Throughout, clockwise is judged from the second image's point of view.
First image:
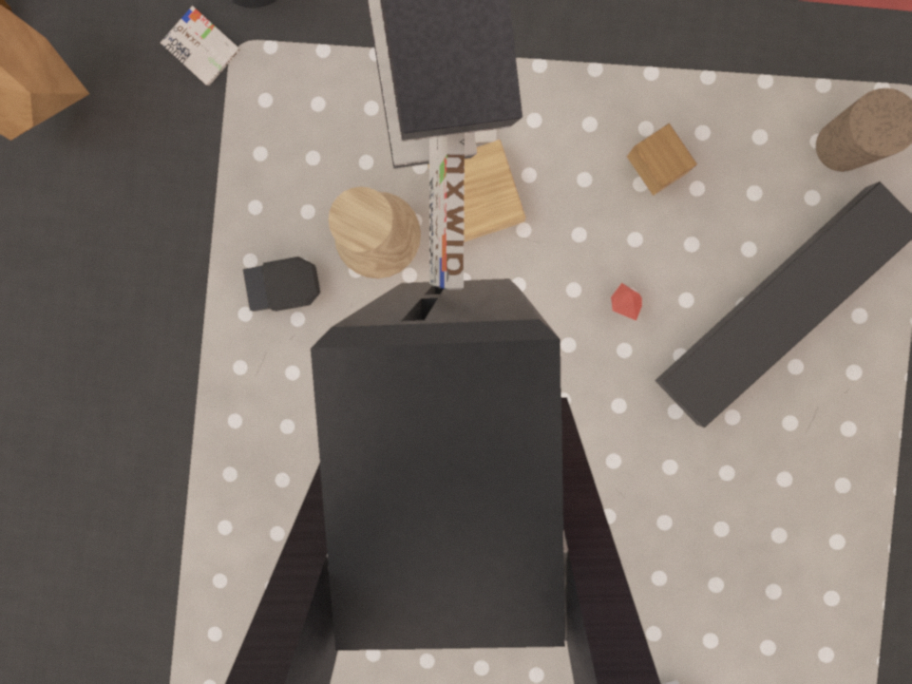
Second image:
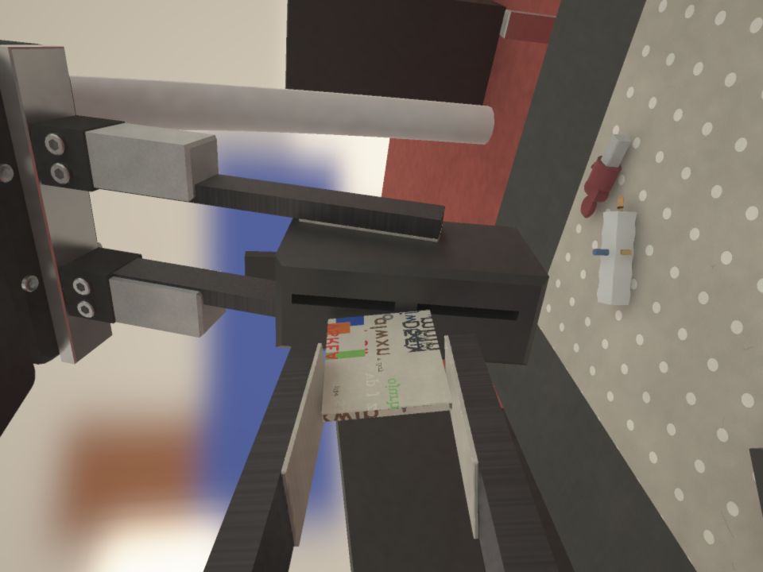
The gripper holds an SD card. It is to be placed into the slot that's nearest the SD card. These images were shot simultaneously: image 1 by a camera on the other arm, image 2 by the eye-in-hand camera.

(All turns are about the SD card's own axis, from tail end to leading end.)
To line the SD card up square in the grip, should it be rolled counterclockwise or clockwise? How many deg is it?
0°
